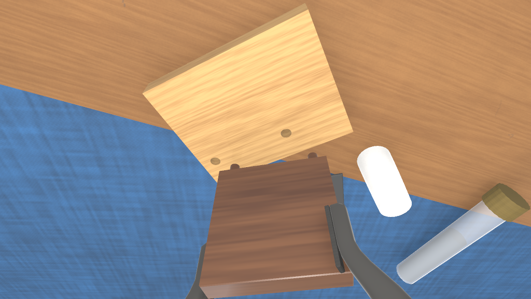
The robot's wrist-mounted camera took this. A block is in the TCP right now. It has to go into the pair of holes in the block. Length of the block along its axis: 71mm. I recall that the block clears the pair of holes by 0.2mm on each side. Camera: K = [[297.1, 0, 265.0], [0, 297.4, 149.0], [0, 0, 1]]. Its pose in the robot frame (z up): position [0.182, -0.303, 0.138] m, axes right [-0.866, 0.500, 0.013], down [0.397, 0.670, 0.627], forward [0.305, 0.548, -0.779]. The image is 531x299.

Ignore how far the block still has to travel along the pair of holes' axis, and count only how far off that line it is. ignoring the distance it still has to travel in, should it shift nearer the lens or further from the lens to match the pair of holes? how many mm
nearer the lens, 7.5 mm

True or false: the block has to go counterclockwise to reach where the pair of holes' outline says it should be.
True.

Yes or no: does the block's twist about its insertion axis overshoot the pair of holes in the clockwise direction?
Yes

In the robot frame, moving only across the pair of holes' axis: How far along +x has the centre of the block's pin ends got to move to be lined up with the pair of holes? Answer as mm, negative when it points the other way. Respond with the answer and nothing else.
7.4

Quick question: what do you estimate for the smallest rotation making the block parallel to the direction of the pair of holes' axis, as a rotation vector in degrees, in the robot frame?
[0, -1, 0]

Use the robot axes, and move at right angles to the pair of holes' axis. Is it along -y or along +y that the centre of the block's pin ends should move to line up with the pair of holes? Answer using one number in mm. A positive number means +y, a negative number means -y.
-13.1

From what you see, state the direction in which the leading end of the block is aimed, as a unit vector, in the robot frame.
[-0.02, 0.00, -1.00]

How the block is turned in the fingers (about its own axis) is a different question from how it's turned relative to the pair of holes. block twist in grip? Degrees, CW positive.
+15°

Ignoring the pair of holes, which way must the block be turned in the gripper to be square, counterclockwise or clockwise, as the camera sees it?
It must be turned counterclockwise in the gripper.
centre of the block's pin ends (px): (273, 160)
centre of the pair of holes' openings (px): (249, 147)
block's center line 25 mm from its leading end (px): (273, 194)
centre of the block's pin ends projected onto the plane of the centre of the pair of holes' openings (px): (272, 158)
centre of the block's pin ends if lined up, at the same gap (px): (249, 150)
